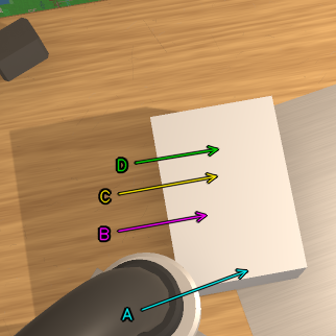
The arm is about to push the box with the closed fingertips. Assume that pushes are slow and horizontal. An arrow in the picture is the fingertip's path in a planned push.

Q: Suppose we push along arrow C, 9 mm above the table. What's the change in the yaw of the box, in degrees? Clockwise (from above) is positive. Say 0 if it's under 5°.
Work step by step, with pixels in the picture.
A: The push goes from [119, 193] to [215, 176].
In the picture, it goes mostly right.
The center of mass is at [226, 200]. Projected to the push's height, it's at [225, 207].
The push's line passes above the center of mass.
Pushing right, above the center of mass, turns it clockwise.
Answer: 30
